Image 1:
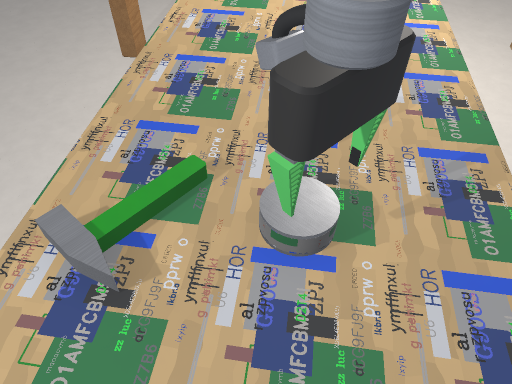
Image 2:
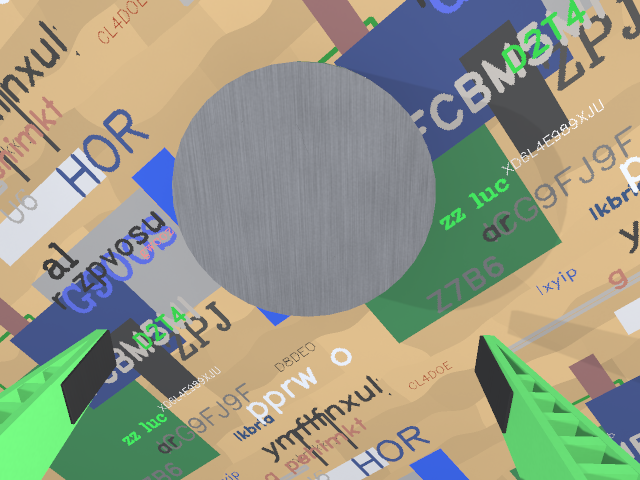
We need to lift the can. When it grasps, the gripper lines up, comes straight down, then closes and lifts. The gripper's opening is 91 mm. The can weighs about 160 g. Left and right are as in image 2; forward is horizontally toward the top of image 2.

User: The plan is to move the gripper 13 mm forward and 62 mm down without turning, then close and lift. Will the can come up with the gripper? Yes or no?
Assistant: Yes

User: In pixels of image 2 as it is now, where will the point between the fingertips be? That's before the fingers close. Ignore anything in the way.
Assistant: (308, 220)

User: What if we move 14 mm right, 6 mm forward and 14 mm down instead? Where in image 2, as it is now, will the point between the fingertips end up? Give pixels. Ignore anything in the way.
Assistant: (348, 301)

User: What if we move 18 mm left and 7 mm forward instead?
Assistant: (218, 325)
